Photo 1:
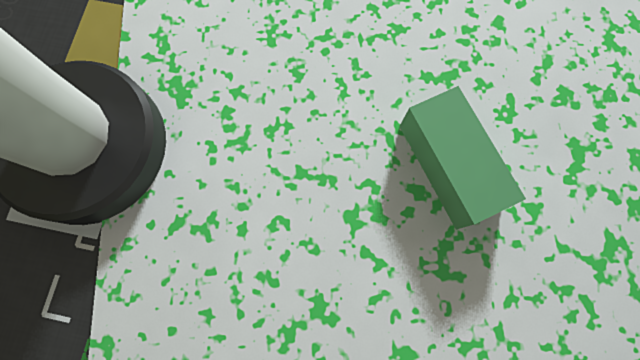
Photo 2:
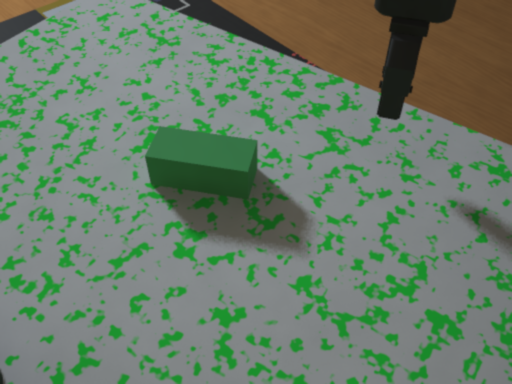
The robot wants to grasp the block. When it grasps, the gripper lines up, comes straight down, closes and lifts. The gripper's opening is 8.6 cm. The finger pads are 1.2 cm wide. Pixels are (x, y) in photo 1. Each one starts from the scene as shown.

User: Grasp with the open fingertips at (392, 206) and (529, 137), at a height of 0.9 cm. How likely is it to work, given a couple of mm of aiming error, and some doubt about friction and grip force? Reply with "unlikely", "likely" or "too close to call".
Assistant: likely

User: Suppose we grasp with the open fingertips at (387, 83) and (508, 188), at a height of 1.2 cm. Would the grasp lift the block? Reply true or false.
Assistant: false

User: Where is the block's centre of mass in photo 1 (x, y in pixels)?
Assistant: (457, 159)

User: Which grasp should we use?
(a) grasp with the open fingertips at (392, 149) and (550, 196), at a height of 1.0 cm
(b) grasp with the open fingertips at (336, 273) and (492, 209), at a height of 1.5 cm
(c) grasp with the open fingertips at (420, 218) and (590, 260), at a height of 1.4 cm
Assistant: (a)

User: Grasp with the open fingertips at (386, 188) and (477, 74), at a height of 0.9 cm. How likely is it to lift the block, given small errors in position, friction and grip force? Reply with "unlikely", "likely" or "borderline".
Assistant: likely

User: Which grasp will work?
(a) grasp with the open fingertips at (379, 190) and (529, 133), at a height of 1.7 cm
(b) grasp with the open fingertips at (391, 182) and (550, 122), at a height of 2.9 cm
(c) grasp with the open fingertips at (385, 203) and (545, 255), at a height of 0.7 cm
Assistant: (a)
